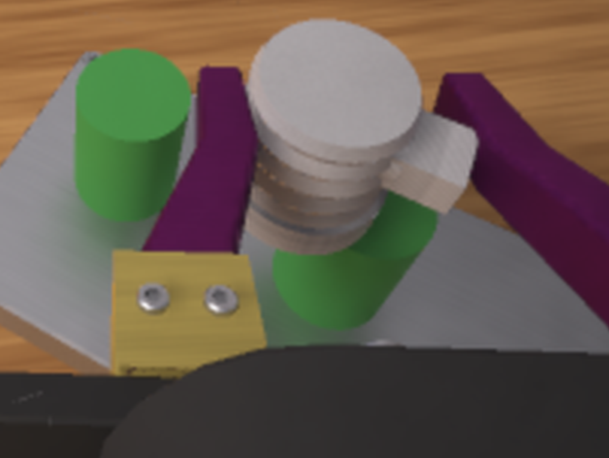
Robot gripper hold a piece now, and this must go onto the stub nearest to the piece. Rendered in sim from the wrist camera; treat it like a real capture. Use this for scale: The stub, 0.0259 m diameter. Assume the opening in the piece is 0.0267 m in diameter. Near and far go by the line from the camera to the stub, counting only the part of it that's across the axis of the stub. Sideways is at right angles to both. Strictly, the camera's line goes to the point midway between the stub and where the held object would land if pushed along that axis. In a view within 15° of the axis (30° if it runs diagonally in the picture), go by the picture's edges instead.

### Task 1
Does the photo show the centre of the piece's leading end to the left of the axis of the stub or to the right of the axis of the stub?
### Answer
left
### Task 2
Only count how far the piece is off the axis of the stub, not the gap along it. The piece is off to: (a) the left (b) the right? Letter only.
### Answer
a
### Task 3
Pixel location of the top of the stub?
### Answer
[371, 199]
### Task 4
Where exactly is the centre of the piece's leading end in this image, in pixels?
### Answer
[296, 181]
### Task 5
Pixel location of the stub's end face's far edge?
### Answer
[391, 153]
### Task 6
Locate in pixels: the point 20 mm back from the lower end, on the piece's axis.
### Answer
[319, 126]
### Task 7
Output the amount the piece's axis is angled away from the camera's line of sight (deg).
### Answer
32.9 degrees
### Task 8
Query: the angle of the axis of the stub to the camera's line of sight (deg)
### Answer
35.6 degrees
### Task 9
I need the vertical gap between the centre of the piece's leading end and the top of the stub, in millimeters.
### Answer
2.7 mm
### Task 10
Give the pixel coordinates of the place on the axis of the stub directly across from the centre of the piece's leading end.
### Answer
[375, 192]
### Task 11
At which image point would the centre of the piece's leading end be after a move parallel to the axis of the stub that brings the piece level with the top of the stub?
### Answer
[293, 188]
